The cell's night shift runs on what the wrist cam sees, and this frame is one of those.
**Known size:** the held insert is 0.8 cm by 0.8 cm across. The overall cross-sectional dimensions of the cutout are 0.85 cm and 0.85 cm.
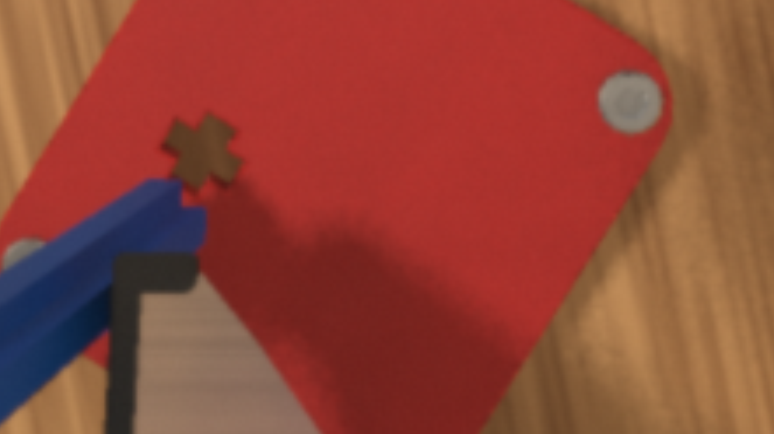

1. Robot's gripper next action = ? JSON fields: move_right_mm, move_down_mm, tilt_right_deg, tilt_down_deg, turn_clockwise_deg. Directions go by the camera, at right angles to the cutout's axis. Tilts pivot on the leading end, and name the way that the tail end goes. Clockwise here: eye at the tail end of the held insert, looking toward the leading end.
{"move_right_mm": 1.7, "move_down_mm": -1.2, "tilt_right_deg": 8, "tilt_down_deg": 5, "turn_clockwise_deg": 31}
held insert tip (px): (164, 222)
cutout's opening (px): (201, 156)

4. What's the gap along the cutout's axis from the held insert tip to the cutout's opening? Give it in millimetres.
Hard to tell when looking along the axis: roughly 10 to 30 mm. A side view would help.
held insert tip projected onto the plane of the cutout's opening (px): (185, 167)
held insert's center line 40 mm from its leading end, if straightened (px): (105, 378)
